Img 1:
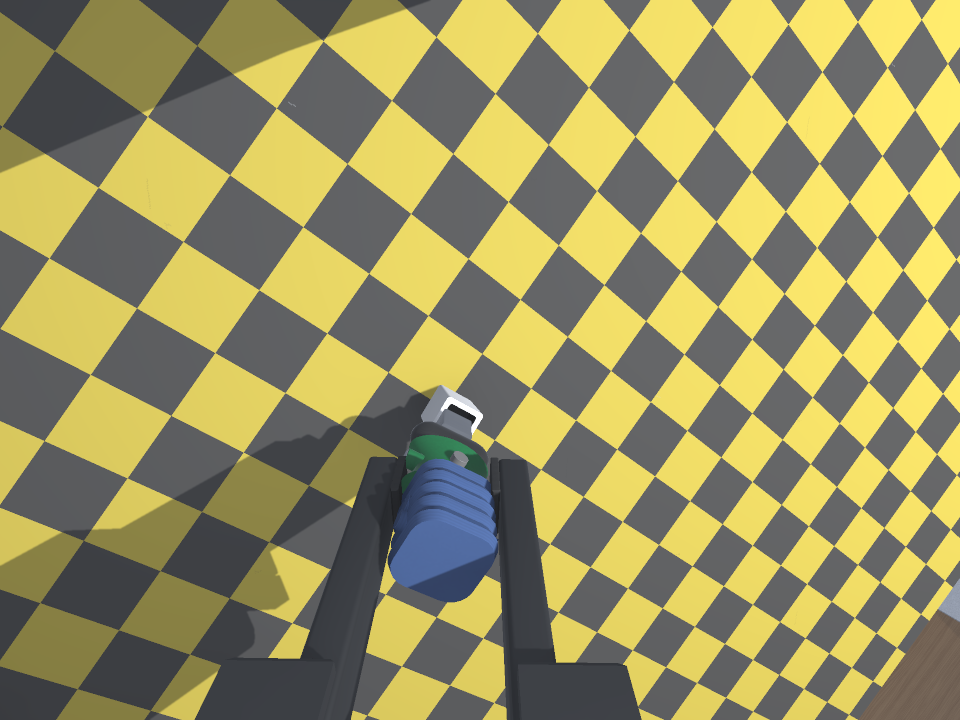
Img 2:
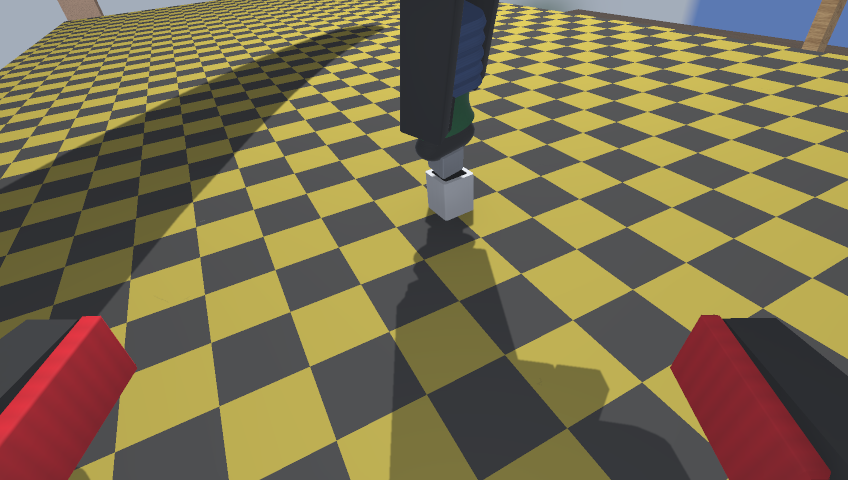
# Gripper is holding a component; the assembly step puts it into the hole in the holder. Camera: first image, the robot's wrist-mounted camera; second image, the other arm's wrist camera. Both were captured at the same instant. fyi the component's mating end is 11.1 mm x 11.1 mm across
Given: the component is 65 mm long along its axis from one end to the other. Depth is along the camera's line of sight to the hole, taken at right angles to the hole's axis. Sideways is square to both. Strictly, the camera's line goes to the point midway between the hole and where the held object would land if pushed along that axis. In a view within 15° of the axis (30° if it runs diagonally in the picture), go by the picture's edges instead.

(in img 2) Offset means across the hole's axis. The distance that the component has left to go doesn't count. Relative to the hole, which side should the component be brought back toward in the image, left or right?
Right

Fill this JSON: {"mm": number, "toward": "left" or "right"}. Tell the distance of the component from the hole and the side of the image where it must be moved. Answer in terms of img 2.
{"mm": 1.4, "toward": "right"}

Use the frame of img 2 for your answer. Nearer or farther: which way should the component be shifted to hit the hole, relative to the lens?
Farther

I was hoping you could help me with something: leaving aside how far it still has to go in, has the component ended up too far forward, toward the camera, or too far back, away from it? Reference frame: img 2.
forward

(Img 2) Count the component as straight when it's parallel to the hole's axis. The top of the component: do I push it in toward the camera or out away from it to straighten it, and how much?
Out away from the camera, 15.5 degrees

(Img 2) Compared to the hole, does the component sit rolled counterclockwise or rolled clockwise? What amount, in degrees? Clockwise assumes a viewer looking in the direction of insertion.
counterclockwise, 3.7°

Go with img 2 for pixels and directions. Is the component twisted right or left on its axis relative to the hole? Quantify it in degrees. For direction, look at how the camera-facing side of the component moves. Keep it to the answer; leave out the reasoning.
right, 3.7°

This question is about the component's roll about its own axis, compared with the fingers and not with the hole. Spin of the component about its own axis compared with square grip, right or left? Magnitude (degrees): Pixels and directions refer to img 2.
left, 28.6°
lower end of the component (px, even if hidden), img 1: (451, 426)
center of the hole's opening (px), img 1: (455, 423)
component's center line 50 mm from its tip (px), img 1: (445, 518)
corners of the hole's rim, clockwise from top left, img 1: (450, 403), (476, 417), (460, 443), (434, 430)
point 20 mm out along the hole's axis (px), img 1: (468, 443)
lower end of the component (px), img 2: (445, 167)
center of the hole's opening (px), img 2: (449, 172)
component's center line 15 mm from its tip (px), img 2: (445, 140)
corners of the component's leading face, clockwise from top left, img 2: (428, 166), (447, 156), (462, 168), (443, 179)
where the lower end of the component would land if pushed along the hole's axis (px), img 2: (445, 174)
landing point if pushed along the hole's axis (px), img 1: (449, 423)
